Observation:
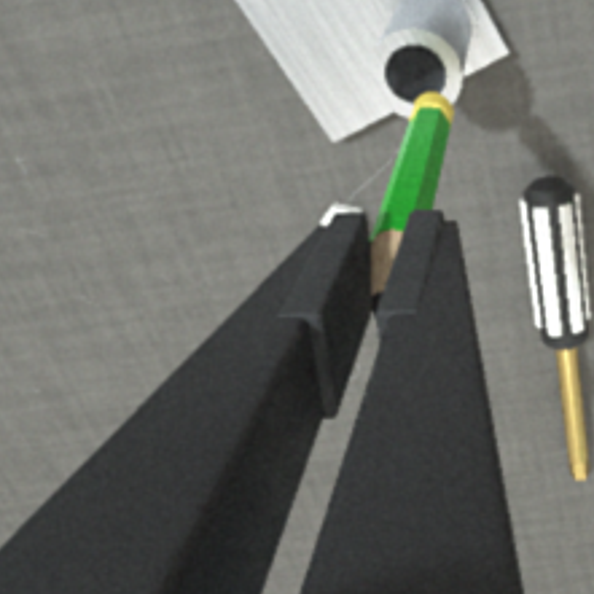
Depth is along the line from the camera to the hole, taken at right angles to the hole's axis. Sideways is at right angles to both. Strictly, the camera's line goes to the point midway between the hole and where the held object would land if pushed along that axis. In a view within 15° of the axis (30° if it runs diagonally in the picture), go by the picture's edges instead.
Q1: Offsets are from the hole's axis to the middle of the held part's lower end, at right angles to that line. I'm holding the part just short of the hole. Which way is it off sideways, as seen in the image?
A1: Right.
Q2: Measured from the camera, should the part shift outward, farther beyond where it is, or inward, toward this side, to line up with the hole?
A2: Inward
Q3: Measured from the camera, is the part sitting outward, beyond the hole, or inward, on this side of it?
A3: Outward
